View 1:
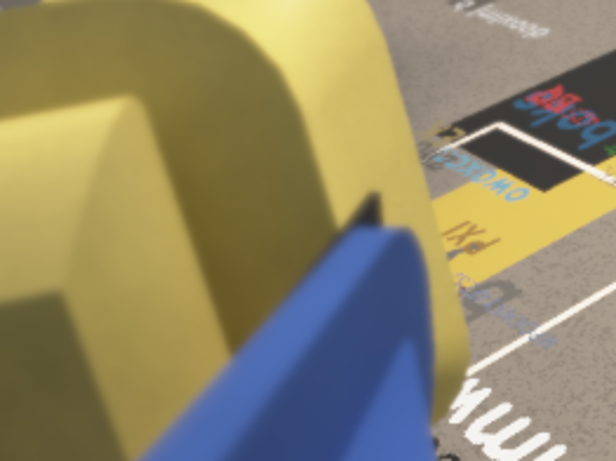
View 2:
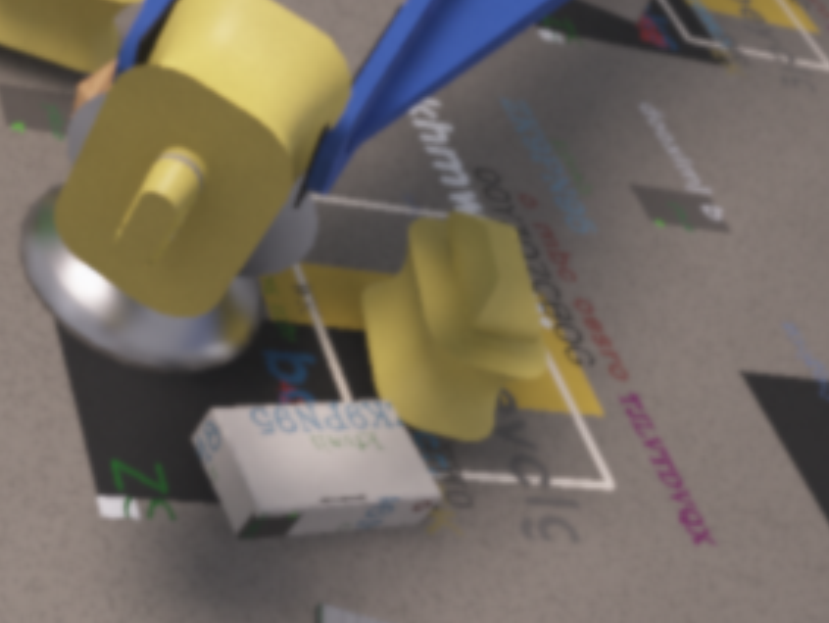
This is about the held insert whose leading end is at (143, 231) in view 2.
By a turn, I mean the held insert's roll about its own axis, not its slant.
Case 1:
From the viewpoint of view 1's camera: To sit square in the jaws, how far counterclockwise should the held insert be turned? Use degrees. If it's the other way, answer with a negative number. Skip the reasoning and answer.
-10.6
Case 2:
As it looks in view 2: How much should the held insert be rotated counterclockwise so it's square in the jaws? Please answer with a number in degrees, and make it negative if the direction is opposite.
+10.6
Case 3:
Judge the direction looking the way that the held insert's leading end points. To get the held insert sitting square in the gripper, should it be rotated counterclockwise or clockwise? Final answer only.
Clockwise
